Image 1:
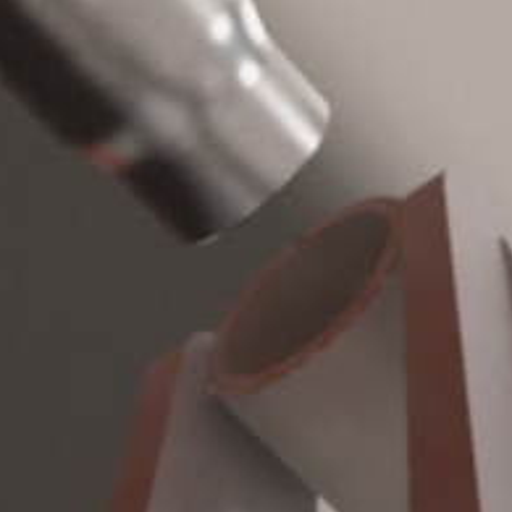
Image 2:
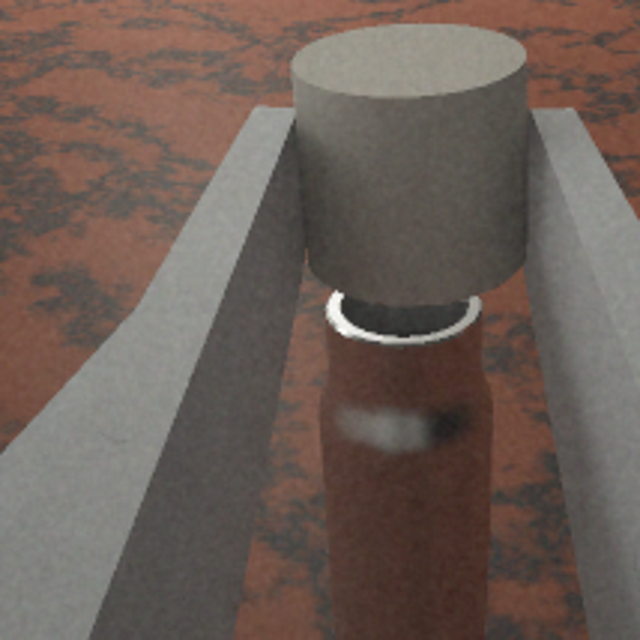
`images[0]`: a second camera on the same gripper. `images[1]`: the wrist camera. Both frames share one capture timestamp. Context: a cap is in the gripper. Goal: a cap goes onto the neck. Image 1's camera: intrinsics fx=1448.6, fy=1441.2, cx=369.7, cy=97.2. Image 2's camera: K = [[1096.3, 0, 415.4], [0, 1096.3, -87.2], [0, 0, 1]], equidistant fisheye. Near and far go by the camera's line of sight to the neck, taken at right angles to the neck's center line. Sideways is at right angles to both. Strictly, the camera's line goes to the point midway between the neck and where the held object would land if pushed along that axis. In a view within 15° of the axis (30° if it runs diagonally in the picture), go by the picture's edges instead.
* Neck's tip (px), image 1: [251, 172]
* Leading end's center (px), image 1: [304, 290]
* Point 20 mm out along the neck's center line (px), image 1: [377, 309]
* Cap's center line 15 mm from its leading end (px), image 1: [402, 392]
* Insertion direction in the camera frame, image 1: [-0.61, -0.72, -0.33]
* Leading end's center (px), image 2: [417, 251]
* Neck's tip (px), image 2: [404, 304]
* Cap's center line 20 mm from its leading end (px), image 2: [410, 93]
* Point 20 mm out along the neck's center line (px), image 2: [401, 159]
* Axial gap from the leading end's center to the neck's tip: 11 mm
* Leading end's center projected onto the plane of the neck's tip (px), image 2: [418, 329]
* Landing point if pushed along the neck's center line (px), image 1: [232, 214]
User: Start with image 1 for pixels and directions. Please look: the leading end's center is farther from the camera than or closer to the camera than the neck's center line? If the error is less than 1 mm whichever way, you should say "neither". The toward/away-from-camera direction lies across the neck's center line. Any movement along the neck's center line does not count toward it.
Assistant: Closer
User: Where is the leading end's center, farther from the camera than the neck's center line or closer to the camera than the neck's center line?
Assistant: Closer
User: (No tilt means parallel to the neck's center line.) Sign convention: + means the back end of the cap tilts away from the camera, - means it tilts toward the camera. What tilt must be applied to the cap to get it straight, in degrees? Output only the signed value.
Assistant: +2
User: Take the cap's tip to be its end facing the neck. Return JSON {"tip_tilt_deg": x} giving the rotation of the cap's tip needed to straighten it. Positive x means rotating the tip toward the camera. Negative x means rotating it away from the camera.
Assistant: {"tip_tilt_deg": 2}
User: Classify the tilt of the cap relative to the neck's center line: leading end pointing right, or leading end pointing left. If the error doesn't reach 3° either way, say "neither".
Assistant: neither
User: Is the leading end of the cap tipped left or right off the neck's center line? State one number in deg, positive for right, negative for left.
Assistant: -1
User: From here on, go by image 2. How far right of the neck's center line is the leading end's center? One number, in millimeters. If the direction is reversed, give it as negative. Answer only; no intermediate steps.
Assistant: 2
